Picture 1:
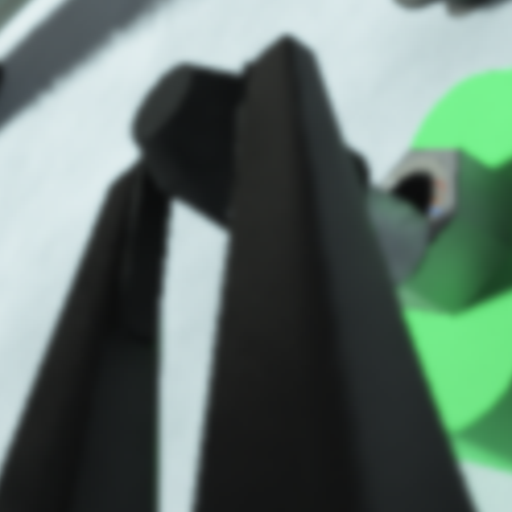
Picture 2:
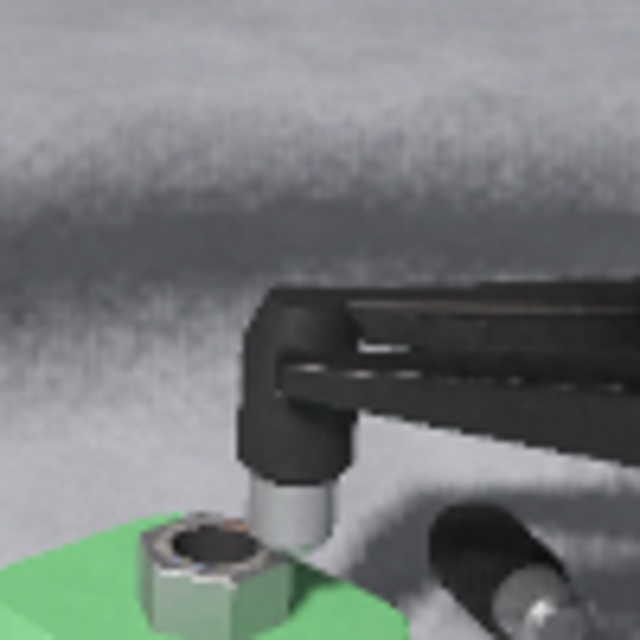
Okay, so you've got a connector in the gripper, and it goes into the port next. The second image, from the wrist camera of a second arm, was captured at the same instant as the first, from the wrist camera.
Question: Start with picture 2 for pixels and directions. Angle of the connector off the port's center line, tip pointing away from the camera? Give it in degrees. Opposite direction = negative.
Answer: -2
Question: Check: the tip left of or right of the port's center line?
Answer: right
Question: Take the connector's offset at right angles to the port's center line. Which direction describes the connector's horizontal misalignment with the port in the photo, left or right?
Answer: Right
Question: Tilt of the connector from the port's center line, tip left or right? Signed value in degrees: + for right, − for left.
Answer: 0
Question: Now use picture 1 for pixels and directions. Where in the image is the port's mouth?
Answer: (401, 211)
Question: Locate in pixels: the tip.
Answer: (402, 261)
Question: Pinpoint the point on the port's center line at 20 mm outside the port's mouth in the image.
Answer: (288, 139)
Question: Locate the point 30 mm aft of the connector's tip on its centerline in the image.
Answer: (221, 144)
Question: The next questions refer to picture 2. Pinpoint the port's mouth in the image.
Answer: (214, 545)
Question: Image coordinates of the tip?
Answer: (289, 542)
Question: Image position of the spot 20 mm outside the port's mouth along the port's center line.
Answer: (220, 425)
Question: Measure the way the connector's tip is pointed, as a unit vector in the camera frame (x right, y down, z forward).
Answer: [-0.08, 0.95, 0.29]
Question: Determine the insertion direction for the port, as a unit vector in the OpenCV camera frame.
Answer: [-0.08, 0.94, 0.32]
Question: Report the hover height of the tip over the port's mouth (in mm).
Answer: 1.4 mm
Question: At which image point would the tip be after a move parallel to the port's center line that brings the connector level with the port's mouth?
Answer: (288, 550)
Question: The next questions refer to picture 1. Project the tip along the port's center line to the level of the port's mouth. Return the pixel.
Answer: (410, 266)
